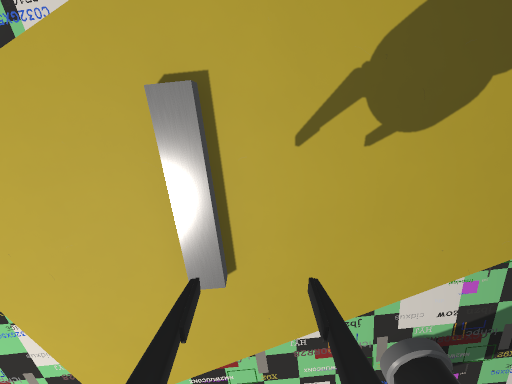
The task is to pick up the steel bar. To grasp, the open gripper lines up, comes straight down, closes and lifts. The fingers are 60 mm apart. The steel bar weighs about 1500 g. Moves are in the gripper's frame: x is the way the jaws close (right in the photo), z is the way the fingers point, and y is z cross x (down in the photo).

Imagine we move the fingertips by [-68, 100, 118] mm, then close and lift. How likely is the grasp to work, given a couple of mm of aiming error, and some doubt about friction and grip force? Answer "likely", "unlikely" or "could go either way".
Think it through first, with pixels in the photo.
Open fingertips: [170, 283] and [221, 283]
Their height above the table: 15 mm
Way in: a finger hits the steel bar at [221, 287].
Answer: unlikely

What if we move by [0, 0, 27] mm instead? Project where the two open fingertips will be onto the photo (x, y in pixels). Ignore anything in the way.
[209, 256] and [299, 255]

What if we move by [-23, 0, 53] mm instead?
[184, 235] and [262, 235]

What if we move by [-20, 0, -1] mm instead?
[163, 285] and [272, 285]

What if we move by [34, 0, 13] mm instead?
[261, 268] and [359, 268]

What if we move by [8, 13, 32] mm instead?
[223, 267] and [308, 267]

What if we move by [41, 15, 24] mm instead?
[270, 276] and [359, 276]

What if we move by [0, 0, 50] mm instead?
[214, 237] and [293, 237]

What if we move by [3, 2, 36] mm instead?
[215, 250] and [300, 250]
